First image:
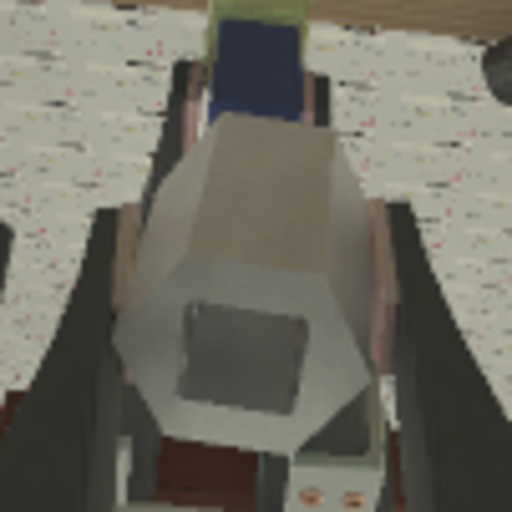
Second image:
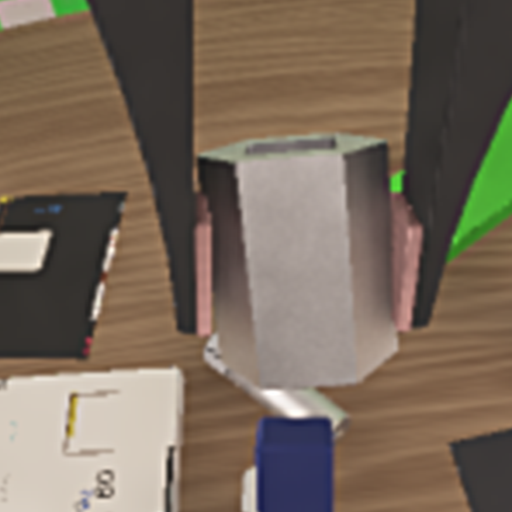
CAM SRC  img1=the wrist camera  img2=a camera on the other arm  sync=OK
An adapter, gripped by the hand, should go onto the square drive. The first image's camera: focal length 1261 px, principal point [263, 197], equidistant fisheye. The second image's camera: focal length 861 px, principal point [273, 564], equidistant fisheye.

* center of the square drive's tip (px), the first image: [250, 151]
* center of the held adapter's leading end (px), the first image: [266, 203]
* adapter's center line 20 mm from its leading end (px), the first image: [252, 289]
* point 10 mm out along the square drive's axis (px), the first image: [248, 187]
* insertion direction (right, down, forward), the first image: [0.01, -0.50, 0.87]
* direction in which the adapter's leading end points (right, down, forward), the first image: [0.08, -0.49, 0.87]
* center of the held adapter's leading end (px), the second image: [308, 357]
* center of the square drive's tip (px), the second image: [294, 429]
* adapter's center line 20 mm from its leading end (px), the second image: [298, 233]
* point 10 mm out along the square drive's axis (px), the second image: [293, 372]
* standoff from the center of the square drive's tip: 13 mm
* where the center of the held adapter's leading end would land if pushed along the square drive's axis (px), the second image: [309, 430]
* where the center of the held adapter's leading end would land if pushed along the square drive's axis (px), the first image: [267, 156]
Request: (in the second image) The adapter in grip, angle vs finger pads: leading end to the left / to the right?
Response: right
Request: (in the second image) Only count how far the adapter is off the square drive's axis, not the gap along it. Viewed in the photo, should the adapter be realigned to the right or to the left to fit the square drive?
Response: Left
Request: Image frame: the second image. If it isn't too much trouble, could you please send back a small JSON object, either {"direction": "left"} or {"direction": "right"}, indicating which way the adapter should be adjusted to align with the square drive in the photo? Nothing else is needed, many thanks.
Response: {"direction": "left"}
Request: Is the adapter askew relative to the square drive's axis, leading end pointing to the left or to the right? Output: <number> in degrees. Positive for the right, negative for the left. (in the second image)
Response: +4
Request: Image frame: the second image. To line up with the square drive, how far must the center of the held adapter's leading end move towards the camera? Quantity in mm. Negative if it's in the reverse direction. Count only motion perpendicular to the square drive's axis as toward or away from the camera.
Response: -1
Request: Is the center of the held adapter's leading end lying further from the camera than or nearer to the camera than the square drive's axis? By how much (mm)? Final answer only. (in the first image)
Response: 1 mm further
